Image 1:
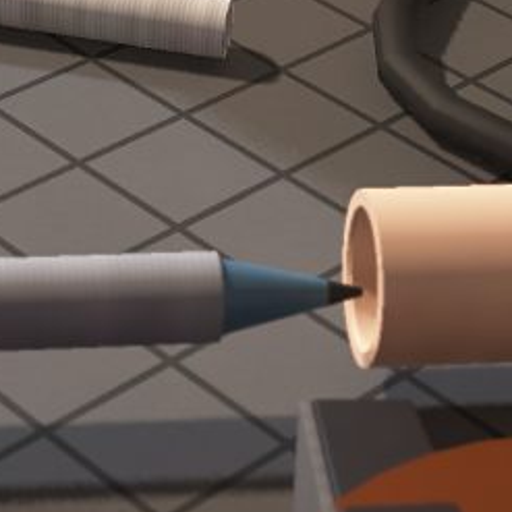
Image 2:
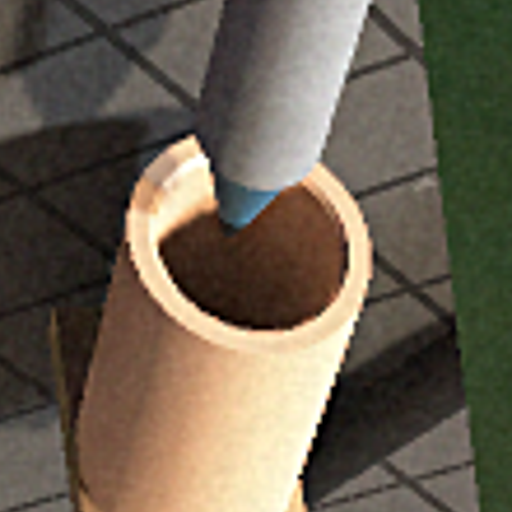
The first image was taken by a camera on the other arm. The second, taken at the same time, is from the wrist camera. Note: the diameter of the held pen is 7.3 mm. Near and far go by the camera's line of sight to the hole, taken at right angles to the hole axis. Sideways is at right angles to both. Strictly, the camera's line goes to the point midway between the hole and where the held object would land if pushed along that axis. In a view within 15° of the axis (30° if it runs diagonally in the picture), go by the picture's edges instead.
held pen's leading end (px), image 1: [362, 291]
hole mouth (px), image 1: [361, 279]
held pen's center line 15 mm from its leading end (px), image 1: [177, 298]
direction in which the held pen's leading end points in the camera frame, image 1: [0.99, -0.05, 0.12]
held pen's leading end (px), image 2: [228, 232]
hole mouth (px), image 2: [248, 239]
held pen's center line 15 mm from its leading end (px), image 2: [265, 104]
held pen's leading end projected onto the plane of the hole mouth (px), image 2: [227, 234]
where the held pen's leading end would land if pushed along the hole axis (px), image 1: [364, 291]
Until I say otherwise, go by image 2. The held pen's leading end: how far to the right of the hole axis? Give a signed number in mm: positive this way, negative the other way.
-1.3
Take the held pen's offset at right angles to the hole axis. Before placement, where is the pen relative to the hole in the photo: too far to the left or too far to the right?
It's too far to the left.
